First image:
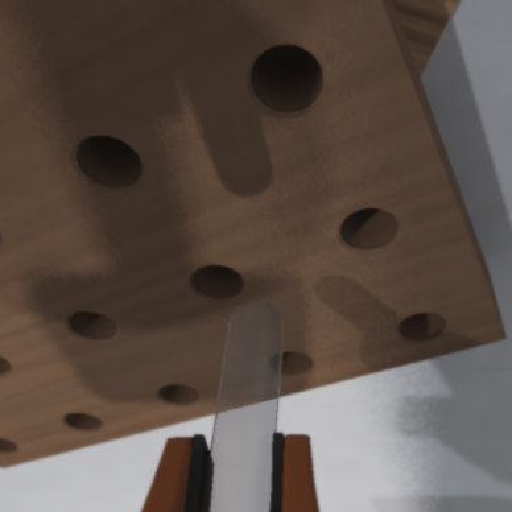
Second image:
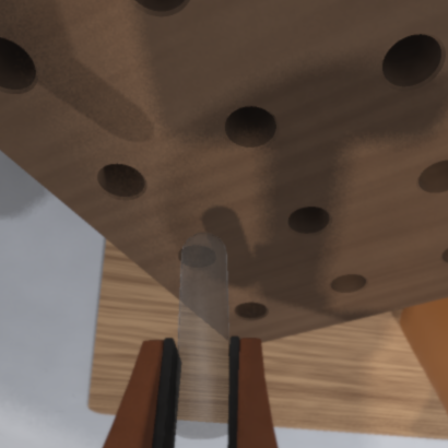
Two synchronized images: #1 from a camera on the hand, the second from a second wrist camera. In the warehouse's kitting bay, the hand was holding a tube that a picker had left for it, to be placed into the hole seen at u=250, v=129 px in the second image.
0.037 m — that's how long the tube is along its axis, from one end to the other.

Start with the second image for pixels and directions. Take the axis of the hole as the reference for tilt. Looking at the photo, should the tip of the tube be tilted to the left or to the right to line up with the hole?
To the right.

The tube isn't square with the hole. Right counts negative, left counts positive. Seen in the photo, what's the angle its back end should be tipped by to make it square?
2°

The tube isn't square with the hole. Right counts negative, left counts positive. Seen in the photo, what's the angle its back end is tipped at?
-2°

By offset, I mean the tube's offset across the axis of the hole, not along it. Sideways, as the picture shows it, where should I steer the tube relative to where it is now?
Further right

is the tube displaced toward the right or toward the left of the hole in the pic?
toward the left

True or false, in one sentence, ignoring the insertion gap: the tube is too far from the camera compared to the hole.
True, it is too far from the camera.
